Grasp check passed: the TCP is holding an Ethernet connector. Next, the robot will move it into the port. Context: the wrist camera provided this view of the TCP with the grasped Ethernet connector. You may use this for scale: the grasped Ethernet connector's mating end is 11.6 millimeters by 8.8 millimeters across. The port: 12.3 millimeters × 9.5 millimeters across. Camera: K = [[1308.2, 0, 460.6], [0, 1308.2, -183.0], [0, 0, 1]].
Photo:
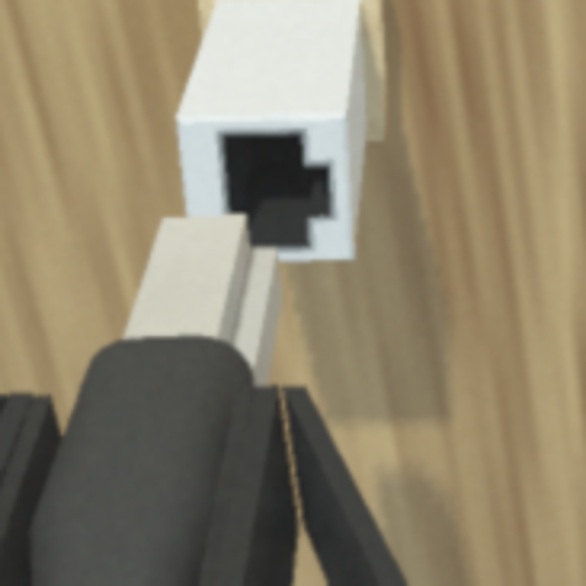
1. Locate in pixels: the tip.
[212, 274]
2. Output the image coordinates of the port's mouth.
[266, 192]
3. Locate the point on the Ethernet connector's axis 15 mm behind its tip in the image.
[177, 414]
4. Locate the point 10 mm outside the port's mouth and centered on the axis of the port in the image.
[252, 262]
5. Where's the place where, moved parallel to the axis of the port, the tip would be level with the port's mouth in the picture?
[236, 177]
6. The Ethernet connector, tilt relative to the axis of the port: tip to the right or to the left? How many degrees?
0.2 degrees right
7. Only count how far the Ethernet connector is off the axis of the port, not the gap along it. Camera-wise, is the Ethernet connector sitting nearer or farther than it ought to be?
nearer
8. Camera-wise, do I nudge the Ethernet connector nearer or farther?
farther
